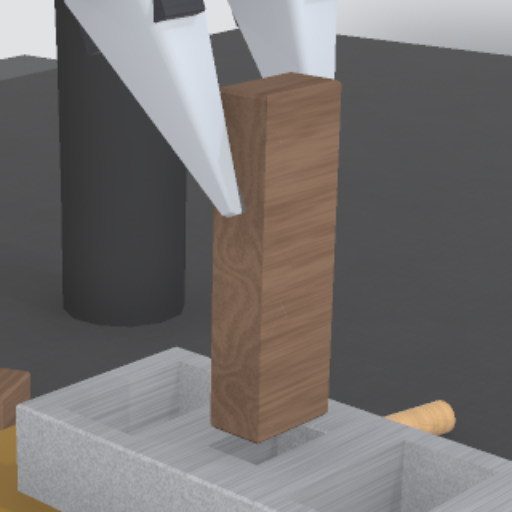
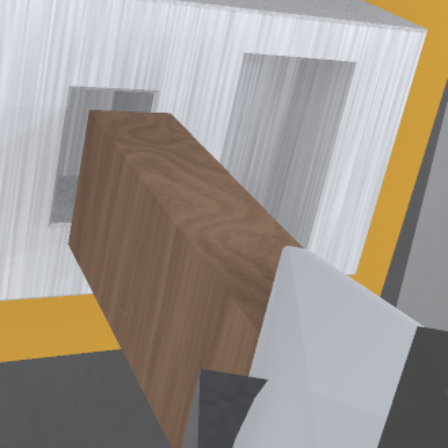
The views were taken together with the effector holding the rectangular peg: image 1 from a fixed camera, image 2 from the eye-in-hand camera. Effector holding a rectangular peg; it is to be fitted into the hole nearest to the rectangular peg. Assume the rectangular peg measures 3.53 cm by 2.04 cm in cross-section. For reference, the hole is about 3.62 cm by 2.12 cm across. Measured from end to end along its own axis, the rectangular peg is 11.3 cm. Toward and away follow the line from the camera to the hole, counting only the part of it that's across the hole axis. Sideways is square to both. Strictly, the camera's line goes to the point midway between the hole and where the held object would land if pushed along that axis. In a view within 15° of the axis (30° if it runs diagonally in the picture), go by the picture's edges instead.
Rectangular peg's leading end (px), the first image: [269, 421]
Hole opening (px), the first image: [267, 437]
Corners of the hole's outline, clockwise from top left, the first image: [207, 444], [278, 413], [327, 431], [256, 463]
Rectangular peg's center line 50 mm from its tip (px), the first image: [273, 277]
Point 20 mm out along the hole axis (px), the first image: [269, 381]
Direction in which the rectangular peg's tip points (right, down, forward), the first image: [0.02, 0.94, 0.33]
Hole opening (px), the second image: [103, 159]
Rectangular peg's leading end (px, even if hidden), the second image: [117, 176]
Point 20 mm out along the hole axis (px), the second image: [129, 196]
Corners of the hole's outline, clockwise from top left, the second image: [72, 89], [155, 94], [131, 222], [52, 225]
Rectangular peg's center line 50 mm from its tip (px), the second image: [197, 289]
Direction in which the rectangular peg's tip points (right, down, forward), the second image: [-0.43, -0.38, 0.82]
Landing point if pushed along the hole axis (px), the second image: [109, 165]
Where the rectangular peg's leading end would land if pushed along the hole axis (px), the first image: [268, 440]

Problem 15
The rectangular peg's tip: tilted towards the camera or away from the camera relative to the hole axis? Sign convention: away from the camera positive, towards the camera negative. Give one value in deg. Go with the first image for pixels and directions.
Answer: 0

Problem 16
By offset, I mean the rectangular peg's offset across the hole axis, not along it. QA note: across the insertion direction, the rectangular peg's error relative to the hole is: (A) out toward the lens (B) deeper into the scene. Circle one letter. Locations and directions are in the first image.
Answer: A

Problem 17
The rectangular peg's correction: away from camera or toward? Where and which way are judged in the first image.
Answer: Away from the camera.

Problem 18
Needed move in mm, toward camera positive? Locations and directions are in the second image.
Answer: 2 mm

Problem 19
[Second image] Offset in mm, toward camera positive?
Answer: -2 mm
